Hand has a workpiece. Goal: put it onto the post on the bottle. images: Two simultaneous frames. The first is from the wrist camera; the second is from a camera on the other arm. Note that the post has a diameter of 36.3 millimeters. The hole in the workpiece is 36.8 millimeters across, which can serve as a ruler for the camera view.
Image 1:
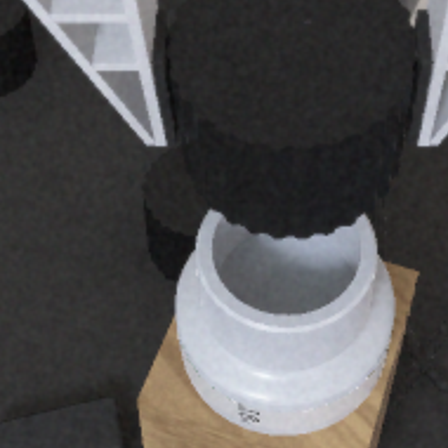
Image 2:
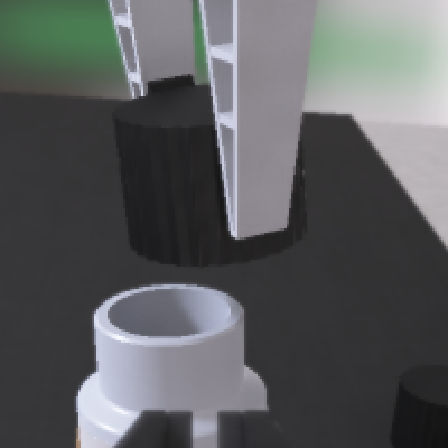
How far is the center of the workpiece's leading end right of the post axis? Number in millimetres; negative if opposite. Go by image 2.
12.2

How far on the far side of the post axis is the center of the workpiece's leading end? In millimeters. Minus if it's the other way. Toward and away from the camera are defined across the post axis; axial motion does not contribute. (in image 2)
3.8

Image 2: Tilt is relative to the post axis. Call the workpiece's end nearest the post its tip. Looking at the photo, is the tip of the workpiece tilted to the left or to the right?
To the right.

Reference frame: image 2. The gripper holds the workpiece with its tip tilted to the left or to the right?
The tip is tilted to the right.

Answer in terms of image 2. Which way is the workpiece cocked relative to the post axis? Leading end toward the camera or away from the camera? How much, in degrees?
0.5° away
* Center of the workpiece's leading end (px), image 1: [292, 141]
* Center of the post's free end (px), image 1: [286, 246]
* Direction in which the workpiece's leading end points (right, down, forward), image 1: [0.00, 0.57, 0.82]
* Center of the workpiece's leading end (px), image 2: [218, 233]
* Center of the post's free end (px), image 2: [169, 311]
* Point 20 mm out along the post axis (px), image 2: [166, 232]
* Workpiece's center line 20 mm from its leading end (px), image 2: [210, 151]
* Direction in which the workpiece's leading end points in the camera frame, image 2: [0.09, 0.90, 0.42]
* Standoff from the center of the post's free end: 18.2 mm
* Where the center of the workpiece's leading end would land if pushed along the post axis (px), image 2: [219, 304]
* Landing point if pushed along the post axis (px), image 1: [290, 193]

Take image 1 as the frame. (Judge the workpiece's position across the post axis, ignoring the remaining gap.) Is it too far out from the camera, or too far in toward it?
Too far out from the camera, 12.7 mm.

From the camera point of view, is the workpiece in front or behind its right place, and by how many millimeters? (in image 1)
Behind, 12.7 mm
